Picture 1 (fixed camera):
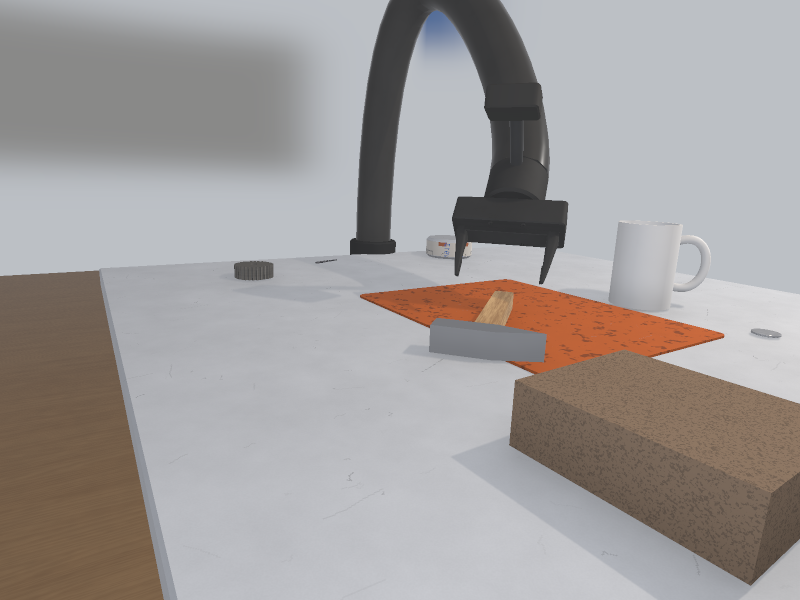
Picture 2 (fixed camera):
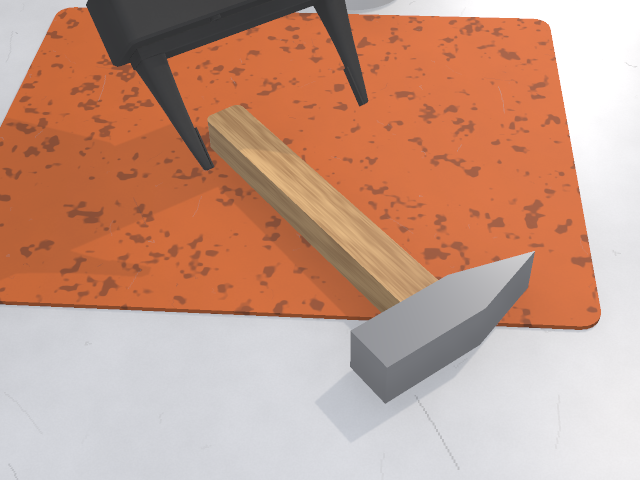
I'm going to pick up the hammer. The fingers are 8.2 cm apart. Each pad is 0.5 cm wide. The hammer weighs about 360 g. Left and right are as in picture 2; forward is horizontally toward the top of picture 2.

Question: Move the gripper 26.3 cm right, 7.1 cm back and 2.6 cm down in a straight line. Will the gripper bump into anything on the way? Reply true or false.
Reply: true
